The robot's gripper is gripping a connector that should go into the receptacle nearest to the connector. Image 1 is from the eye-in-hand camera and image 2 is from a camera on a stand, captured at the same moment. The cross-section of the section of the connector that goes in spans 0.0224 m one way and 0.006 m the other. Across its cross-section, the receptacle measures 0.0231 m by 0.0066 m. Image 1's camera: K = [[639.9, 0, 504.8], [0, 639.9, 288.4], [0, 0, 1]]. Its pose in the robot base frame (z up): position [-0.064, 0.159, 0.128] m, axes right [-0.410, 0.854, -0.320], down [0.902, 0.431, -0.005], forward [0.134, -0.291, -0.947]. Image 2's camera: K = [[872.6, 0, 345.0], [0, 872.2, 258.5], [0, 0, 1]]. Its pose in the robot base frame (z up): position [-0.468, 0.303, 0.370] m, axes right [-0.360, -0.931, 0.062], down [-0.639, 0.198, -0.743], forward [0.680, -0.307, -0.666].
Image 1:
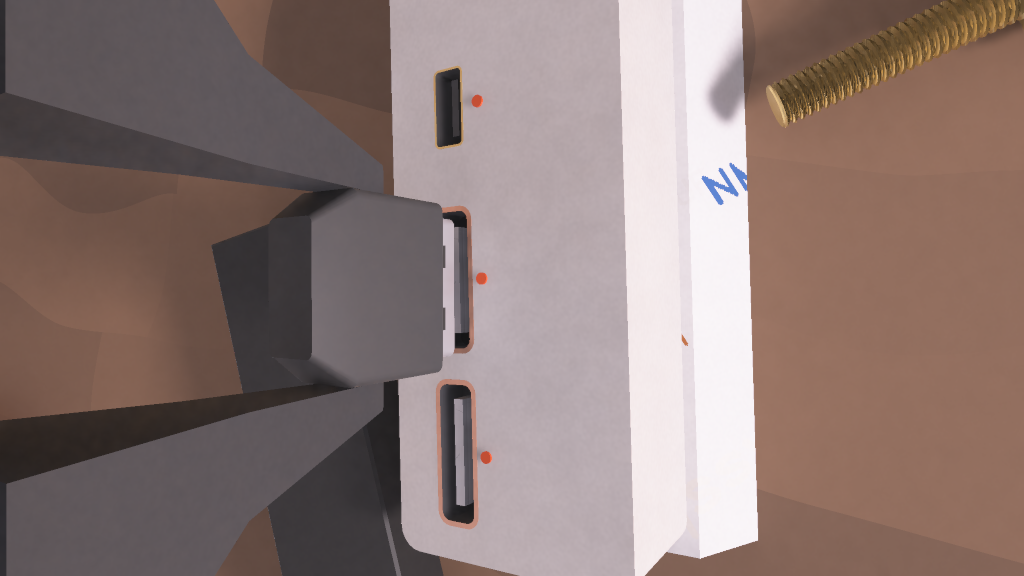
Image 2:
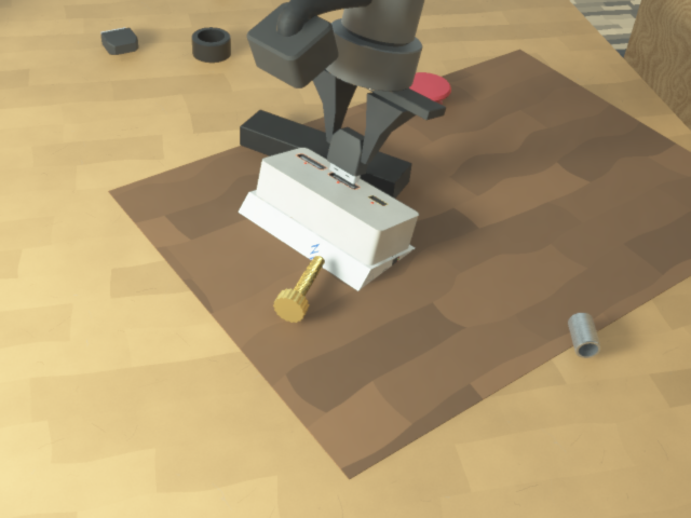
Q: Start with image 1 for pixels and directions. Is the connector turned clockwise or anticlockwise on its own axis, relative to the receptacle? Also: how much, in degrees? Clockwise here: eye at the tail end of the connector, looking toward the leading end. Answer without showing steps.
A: Clockwise, 2 degrees
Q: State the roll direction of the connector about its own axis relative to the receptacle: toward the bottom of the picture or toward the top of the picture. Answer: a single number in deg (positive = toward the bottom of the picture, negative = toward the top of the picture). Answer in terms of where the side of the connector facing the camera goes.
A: +2
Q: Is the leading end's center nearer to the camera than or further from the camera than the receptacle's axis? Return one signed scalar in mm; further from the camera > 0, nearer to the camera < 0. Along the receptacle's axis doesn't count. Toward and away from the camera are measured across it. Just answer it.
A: 0
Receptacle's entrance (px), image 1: (452, 279)
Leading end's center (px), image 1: (440, 287)
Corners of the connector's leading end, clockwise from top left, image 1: (426, 221), (455, 219), (455, 356), (426, 354)
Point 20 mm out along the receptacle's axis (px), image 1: (368, 278)
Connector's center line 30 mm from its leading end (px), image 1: (293, 288)
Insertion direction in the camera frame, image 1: [0.53, 0.00, 0.85]
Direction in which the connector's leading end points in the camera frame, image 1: [0.53, 0.00, 0.85]
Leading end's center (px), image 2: (343, 175)
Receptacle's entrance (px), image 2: (343, 180)
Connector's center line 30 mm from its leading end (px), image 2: (353, 134)
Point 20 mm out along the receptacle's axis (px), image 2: (350, 153)
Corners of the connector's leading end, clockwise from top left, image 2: (328, 169), (334, 167), (359, 182), (353, 184)
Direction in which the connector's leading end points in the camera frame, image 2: [-0.22, 0.83, 0.51]
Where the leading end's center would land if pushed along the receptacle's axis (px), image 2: (342, 179)
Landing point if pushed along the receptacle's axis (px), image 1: (450, 287)
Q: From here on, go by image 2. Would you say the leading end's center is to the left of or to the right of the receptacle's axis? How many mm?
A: Left, 1 mm
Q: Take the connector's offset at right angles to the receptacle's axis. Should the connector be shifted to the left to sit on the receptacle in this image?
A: No
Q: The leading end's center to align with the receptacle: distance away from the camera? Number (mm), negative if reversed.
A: -1
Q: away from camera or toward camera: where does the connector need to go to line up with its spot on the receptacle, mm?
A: toward camera, 1 mm
